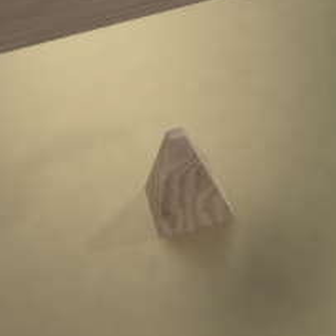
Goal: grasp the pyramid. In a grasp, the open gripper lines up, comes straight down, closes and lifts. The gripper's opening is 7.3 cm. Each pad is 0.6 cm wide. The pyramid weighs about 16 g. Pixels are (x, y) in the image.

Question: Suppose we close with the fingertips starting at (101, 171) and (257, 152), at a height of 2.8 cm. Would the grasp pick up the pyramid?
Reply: Yes.
